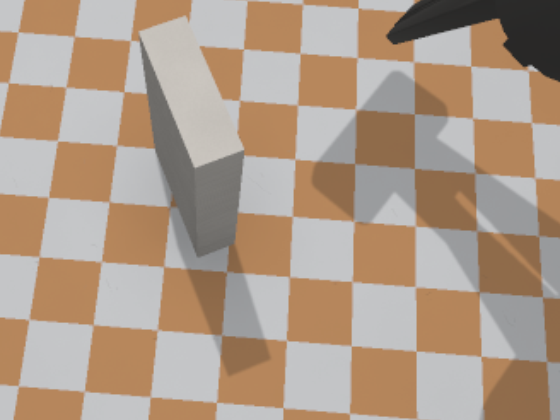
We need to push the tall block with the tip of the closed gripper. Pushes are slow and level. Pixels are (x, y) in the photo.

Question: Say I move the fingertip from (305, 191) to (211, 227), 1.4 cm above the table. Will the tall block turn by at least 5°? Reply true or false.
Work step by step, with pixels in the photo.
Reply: In the photo, it goes mostly left.
The center of mass is at (192, 150). Projected to the push's height, it's at (193, 186).
The push's line passes below the center of mass.
Pushing left, below the center of mass, turns it clockwise.
Answer: true
